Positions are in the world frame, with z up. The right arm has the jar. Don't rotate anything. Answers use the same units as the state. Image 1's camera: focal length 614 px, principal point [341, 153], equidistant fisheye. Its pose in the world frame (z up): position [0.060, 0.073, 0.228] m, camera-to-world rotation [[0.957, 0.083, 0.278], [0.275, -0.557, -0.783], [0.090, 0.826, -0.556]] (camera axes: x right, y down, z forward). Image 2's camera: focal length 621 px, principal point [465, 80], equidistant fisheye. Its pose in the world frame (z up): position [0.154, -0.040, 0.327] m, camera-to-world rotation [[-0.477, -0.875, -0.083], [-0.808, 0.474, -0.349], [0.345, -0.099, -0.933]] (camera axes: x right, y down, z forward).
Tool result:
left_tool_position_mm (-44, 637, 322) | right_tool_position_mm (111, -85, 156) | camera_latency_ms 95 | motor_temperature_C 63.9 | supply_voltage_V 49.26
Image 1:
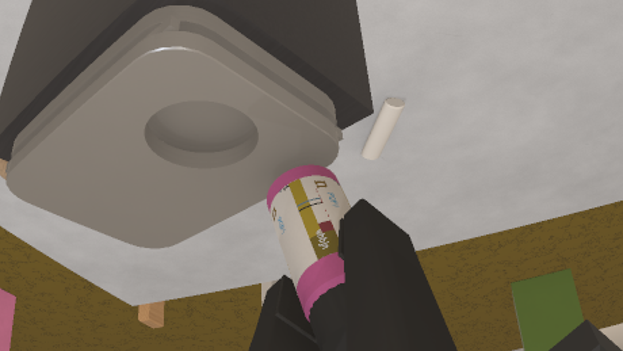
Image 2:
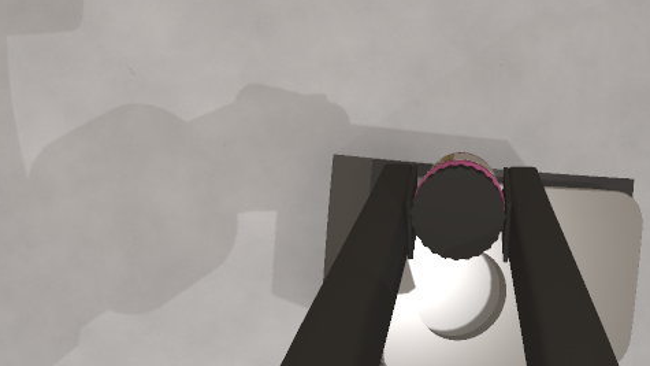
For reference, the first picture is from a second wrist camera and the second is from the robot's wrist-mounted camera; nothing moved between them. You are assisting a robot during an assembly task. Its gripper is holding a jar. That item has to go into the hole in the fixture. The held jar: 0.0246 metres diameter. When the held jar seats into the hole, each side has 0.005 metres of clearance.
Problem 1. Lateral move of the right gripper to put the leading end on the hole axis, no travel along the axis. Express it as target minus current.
(-35, 18, 0)

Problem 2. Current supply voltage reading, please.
49.26 V

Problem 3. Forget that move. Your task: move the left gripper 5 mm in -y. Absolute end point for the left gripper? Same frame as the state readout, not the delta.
(-44, 632, 322)
